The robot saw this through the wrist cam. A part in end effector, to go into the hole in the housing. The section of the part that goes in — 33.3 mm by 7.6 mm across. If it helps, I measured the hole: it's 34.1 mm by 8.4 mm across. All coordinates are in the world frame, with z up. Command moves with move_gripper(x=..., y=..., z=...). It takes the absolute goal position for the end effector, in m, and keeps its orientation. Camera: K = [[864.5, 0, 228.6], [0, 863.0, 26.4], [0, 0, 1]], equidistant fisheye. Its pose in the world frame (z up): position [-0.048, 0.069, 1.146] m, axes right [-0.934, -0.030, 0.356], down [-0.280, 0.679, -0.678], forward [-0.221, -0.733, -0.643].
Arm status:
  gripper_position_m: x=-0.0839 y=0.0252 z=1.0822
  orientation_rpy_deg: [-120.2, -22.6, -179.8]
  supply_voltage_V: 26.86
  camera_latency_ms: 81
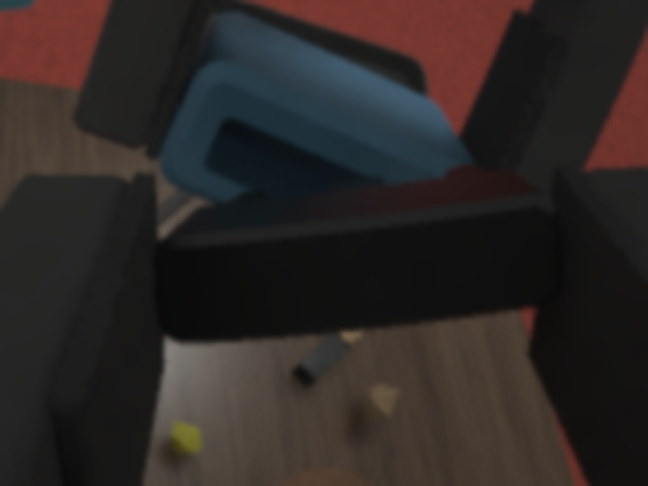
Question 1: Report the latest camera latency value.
81 ms
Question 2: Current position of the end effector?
x=-0.0839 y=0.0252 z=1.0822
